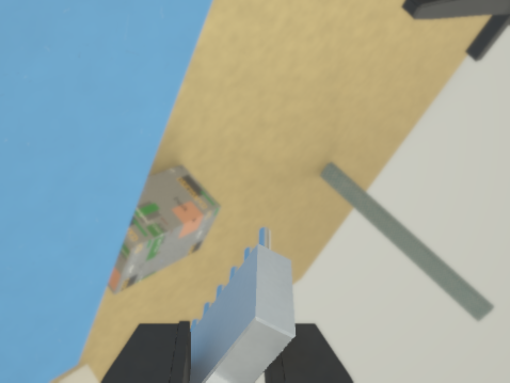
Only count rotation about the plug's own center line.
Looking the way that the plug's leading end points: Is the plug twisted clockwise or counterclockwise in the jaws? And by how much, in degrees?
29° clockwise
